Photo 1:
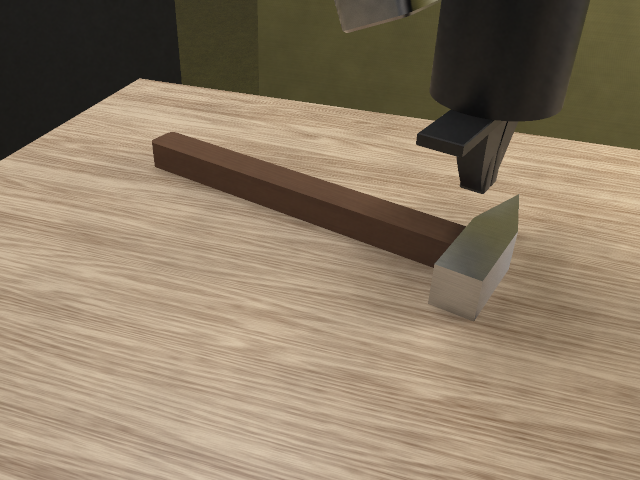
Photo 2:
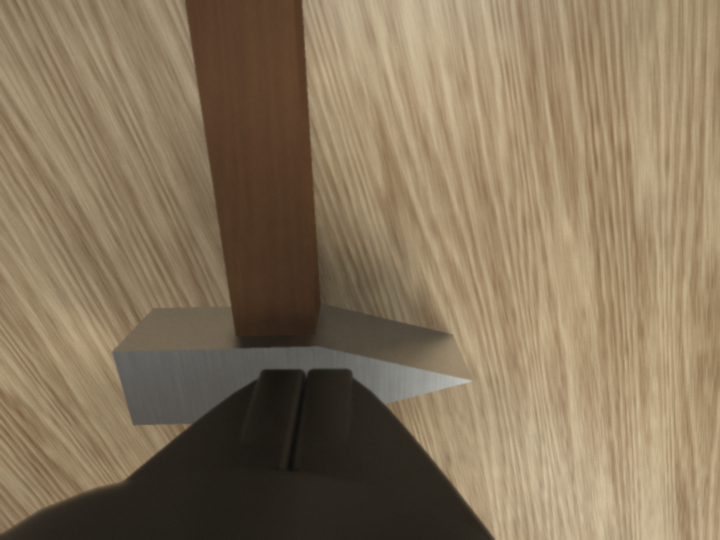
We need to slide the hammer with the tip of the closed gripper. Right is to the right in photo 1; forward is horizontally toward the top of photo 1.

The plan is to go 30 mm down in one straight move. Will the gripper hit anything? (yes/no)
yes
